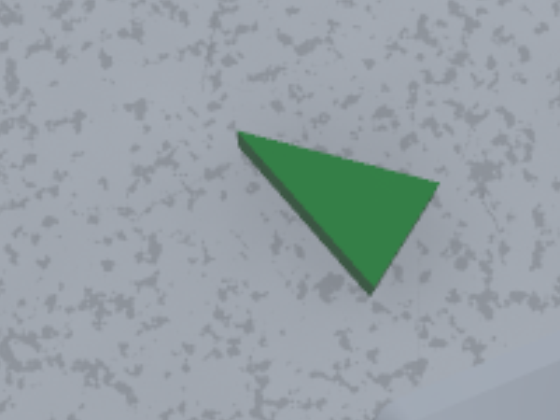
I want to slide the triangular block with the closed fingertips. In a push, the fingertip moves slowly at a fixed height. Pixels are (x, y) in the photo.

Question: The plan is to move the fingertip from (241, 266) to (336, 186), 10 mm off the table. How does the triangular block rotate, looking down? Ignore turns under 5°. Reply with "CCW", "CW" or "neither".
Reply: CW
